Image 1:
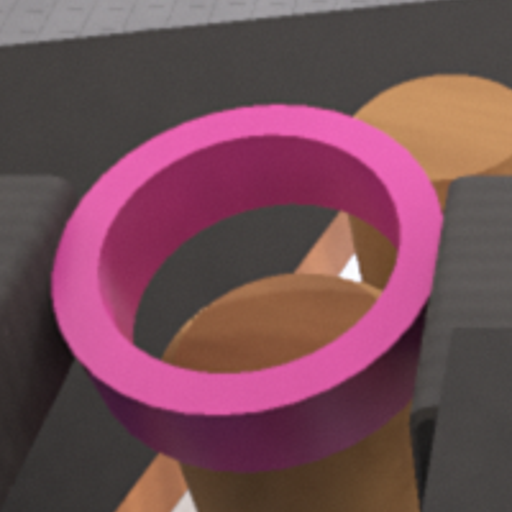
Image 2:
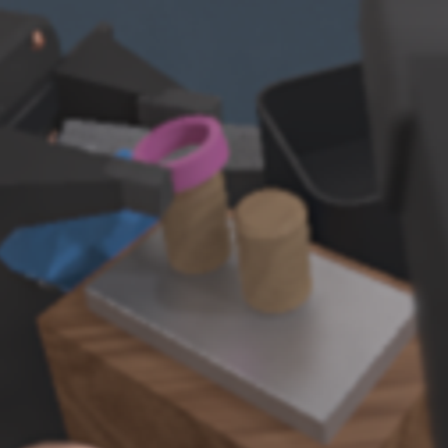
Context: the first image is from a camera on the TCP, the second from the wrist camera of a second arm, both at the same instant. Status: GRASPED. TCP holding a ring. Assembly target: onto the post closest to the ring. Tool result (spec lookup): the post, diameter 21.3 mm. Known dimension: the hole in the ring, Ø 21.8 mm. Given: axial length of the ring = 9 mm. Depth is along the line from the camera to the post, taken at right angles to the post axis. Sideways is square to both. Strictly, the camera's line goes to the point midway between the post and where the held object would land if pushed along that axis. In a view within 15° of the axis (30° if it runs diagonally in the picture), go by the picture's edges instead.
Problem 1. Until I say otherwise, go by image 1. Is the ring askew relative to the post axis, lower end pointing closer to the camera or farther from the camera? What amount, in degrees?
farther, 11 degrees

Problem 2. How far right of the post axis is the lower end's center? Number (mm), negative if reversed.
0

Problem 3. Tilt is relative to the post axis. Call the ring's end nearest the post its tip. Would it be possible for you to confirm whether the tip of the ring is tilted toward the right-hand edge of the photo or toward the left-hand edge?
It is tilted toward the right-hand edge.

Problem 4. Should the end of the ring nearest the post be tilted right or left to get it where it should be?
left
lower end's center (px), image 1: [274, 312]
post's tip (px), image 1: [284, 346]
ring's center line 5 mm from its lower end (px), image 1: [261, 274]
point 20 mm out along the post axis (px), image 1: [232, 148]
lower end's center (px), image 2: [185, 165]
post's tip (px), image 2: [187, 176]
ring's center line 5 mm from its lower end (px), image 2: [180, 151]
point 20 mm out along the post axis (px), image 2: [178, 121]
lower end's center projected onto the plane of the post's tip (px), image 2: [187, 176]
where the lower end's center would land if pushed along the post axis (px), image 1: [284, 347]
